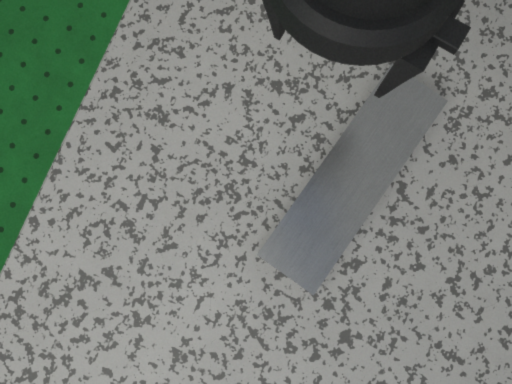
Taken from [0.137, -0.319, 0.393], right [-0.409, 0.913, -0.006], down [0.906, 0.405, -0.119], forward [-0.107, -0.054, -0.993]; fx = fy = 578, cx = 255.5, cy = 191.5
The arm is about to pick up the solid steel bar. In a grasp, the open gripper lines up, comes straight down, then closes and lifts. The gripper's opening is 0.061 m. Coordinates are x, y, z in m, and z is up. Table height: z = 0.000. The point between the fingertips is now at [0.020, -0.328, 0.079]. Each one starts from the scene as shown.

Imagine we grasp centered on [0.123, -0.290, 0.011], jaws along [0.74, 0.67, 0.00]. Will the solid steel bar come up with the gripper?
No

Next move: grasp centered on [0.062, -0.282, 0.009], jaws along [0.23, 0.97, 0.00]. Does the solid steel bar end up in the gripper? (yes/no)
yes

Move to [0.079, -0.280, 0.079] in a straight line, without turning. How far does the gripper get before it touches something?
All the way
